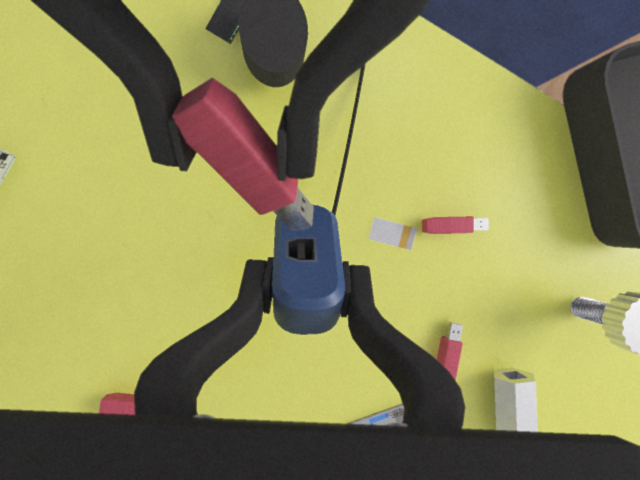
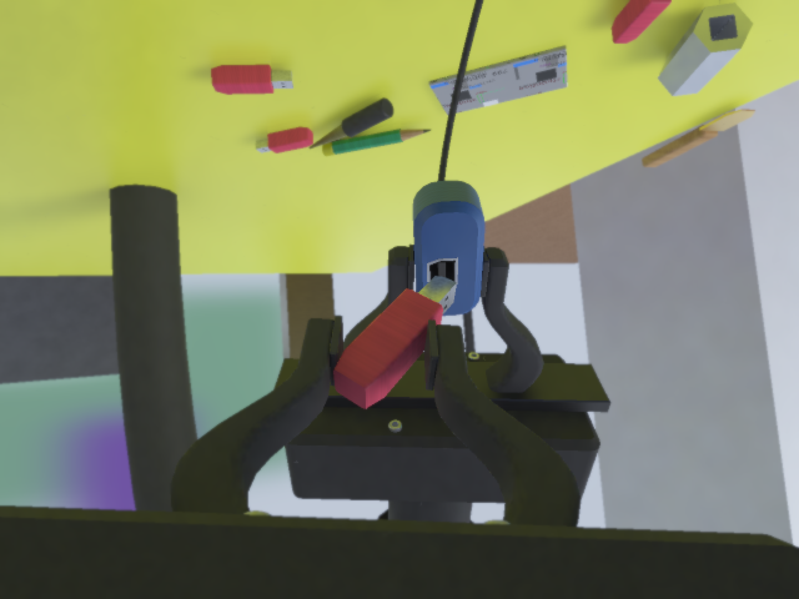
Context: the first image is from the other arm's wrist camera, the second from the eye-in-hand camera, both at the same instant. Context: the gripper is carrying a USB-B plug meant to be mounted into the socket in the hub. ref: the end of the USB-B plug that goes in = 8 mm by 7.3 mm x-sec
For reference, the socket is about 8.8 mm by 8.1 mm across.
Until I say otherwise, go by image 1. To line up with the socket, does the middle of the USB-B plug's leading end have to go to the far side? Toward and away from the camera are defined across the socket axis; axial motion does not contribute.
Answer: no

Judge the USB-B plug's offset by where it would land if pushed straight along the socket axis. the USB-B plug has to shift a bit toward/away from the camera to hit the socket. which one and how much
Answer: toward, 2.0 mm

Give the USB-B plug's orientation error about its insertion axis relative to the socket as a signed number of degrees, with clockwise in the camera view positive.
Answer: 7°

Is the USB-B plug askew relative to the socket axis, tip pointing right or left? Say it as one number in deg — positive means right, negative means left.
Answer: 34

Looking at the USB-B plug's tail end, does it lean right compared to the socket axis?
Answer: no

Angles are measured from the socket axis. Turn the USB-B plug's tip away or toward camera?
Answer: toward

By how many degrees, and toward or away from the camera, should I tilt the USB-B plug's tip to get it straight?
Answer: 3 degrees, toward the camera.

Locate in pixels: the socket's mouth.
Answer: (301, 249)

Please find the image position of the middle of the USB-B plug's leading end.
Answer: (302, 220)

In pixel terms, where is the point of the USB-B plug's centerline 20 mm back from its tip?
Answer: (262, 175)

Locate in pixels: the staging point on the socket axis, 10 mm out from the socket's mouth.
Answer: (302, 226)

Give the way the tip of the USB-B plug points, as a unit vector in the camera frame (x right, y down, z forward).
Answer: [0.51, 0.56, 0.66]

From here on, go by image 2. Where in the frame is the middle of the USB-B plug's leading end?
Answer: (445, 287)

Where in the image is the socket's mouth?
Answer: (442, 272)

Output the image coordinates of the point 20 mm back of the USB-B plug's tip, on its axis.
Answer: (408, 326)

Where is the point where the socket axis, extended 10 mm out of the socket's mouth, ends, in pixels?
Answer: (444, 291)

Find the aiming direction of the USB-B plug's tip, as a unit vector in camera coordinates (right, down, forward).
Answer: [0.57, -0.56, 0.60]

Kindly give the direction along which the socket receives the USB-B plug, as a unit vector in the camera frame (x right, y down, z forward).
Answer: [0.01, -0.64, 0.77]

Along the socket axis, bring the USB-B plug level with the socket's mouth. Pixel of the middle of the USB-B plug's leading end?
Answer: (442, 266)

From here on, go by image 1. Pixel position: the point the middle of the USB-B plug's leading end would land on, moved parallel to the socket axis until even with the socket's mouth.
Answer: (301, 244)
